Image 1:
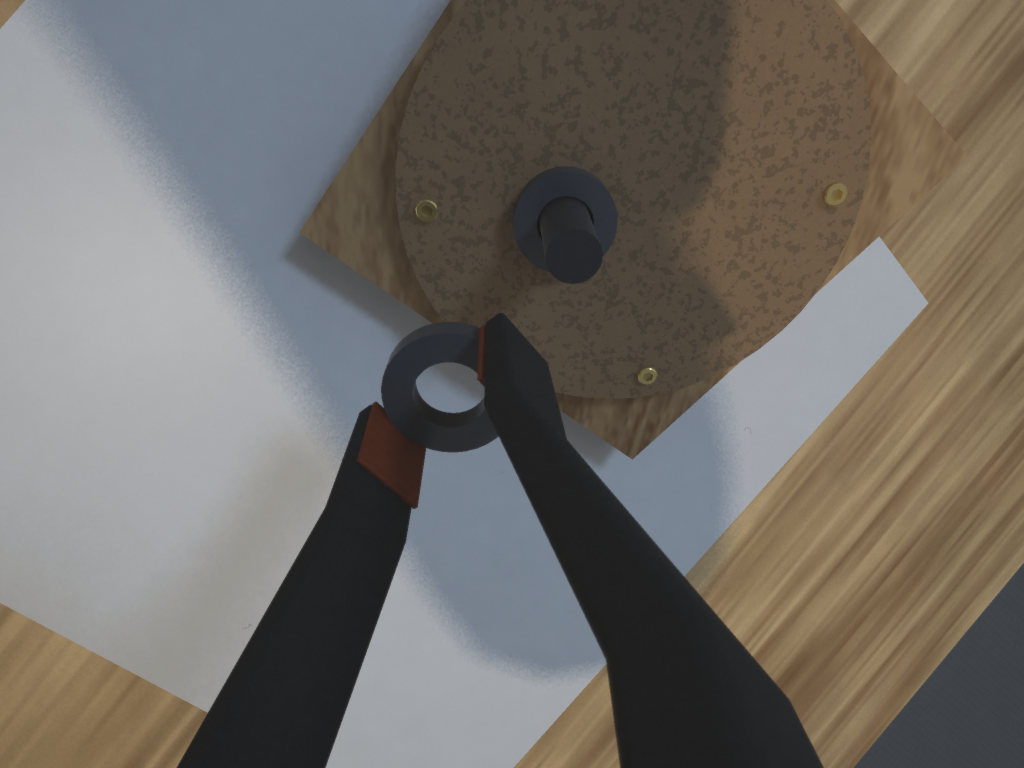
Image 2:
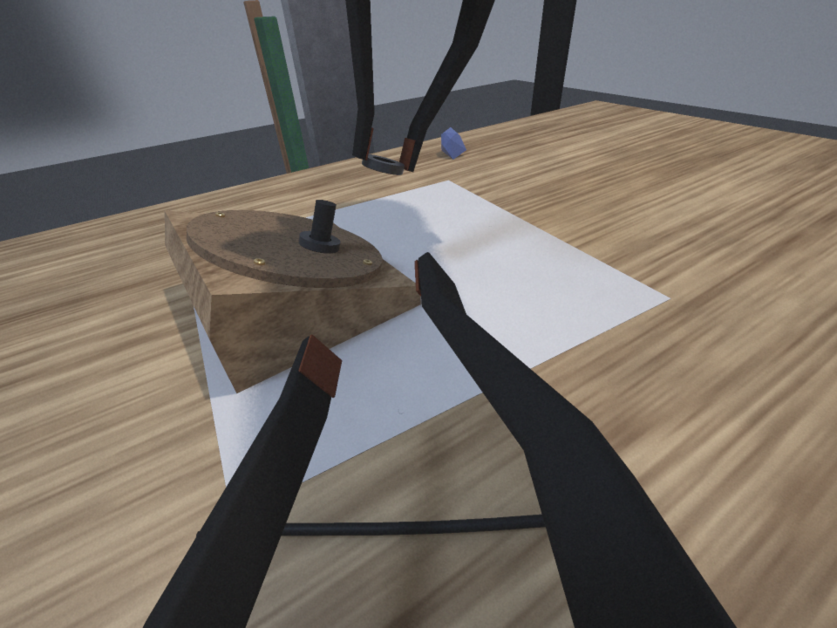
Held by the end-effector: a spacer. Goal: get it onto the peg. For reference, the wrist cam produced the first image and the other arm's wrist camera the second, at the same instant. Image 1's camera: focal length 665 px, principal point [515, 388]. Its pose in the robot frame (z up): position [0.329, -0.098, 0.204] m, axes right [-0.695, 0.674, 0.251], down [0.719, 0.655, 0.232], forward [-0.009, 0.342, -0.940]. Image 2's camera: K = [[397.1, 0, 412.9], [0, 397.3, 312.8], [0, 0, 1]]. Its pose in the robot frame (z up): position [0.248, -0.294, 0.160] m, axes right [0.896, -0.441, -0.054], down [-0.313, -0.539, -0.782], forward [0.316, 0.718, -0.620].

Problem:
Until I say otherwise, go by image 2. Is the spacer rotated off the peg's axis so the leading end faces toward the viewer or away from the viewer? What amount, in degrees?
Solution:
away, 2 degrees
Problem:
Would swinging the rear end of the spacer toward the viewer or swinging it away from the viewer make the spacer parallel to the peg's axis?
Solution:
away
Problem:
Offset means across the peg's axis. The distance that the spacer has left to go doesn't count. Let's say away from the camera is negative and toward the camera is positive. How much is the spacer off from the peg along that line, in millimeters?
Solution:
-5.7 mm
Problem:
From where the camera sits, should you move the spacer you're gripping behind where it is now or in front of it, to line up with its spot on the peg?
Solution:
In front
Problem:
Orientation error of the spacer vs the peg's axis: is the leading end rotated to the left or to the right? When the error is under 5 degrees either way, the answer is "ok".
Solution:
ok
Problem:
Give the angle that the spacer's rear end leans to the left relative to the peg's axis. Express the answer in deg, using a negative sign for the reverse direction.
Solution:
1
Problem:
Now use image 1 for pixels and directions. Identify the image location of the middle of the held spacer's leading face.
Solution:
[452, 381]
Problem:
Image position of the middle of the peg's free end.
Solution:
[574, 257]
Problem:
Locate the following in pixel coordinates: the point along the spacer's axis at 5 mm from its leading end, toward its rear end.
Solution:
[450, 394]
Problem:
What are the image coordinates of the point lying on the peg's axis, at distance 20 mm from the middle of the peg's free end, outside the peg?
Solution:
[584, 293]
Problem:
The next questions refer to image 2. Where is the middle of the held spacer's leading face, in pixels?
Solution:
[382, 169]
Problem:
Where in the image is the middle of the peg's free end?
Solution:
[326, 202]
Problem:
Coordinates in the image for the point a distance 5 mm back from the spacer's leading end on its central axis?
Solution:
[384, 160]
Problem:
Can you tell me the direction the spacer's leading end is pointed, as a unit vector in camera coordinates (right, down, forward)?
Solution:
[-0.24, 0.86, 0.45]
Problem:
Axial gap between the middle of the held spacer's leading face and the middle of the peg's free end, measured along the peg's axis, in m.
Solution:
0.0267 m
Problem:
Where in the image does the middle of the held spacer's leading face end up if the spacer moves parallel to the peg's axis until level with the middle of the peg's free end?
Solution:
[373, 211]
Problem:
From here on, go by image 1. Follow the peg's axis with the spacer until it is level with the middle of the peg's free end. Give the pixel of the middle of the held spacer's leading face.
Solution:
[459, 322]
